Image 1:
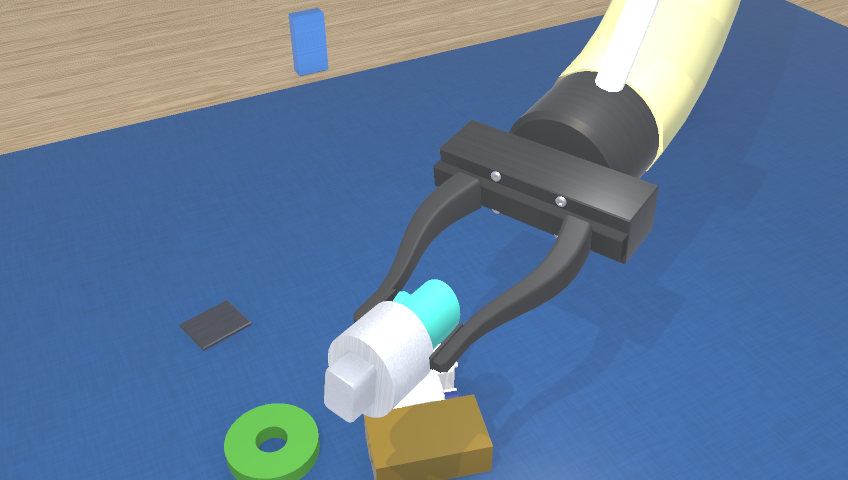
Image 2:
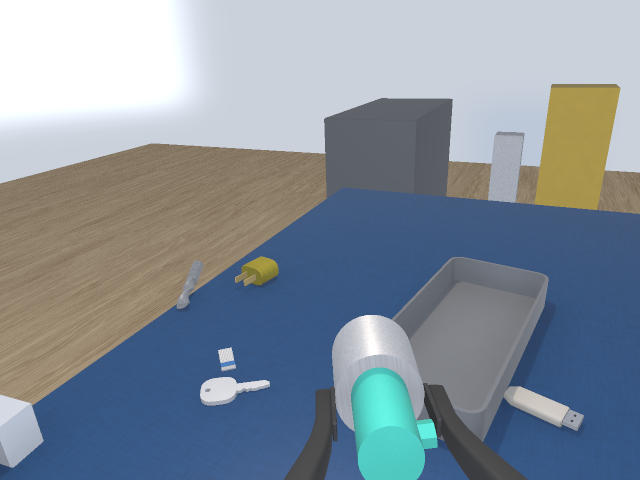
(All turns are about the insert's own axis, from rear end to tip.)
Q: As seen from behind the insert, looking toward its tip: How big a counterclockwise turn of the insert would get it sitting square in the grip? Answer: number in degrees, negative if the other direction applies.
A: -6
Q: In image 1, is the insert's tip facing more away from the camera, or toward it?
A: Toward
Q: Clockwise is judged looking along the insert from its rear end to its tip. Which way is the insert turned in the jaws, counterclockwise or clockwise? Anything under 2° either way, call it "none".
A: Counterclockwise
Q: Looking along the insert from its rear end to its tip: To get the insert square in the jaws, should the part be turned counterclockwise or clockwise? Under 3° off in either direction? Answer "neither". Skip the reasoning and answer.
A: Clockwise
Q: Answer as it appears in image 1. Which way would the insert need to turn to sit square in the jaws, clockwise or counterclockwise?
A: Counterclockwise
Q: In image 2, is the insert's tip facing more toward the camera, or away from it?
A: Away
